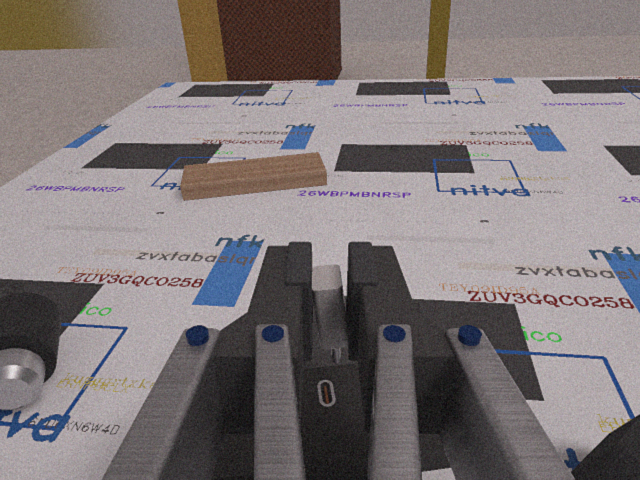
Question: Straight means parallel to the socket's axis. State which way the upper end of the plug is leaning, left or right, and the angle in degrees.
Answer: Left, 4 degrees
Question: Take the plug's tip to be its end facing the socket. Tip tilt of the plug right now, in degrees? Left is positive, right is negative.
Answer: -4°
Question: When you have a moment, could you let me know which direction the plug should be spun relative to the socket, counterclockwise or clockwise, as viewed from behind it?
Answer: Counterclockwise
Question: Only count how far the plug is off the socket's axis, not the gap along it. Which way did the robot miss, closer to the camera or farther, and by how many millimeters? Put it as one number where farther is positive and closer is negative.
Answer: -2.1 mm
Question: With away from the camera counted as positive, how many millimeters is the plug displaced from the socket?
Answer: -2.1 mm
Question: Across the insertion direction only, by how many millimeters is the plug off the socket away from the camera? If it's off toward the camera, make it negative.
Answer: -2.1 mm
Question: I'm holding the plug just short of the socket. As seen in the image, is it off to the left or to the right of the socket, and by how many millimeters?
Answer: To the right, 3.8 mm
